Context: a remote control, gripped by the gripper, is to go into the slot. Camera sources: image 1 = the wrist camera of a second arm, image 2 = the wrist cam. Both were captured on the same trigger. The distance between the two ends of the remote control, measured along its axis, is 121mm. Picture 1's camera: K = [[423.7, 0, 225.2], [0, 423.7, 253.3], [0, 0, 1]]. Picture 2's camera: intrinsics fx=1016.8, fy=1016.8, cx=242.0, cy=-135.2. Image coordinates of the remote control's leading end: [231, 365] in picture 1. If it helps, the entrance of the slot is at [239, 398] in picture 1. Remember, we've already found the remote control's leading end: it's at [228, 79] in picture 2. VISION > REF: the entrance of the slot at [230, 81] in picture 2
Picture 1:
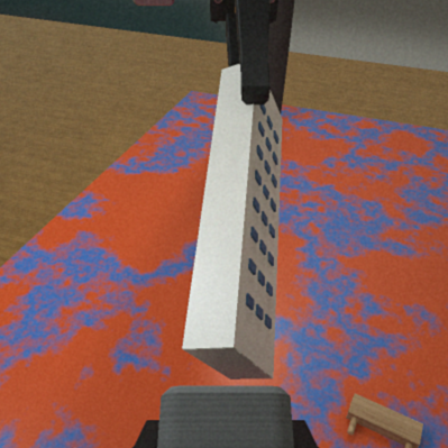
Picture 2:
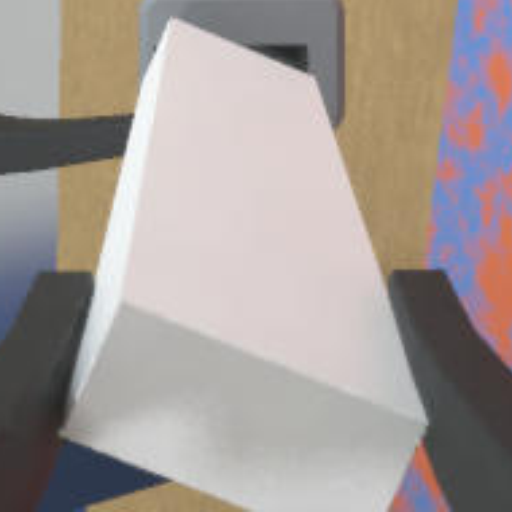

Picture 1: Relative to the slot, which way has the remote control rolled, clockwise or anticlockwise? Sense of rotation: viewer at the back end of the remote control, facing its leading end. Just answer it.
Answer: Clockwise
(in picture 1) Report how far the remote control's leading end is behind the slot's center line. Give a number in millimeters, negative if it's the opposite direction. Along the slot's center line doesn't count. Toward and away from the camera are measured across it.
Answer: -0.4
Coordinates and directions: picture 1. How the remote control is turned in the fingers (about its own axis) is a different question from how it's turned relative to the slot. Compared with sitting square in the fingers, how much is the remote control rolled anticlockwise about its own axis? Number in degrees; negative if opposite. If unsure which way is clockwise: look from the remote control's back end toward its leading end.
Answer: -24
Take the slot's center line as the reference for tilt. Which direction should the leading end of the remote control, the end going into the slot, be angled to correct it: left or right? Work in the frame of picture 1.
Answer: right
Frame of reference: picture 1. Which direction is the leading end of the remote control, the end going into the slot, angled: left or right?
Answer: left
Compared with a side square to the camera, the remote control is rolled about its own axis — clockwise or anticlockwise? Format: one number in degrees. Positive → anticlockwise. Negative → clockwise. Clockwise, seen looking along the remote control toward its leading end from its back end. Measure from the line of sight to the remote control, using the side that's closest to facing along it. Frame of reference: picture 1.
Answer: -24
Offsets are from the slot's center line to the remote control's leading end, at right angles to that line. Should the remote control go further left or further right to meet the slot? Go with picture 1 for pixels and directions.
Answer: right
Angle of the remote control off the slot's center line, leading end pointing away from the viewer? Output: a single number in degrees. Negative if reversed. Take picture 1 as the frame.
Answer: -2
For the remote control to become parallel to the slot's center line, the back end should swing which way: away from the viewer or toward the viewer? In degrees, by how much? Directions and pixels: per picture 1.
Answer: Toward, 2°
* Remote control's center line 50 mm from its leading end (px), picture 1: [242, 228]
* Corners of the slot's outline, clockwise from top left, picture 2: [153, 45], [307, 44], [308, 118], [153, 119]
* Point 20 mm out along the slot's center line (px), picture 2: [229, 101]
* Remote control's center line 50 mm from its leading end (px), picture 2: [232, 165]
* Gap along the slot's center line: 9.5 mm
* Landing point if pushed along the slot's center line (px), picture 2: [229, 70]
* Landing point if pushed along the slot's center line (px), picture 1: [231, 397]
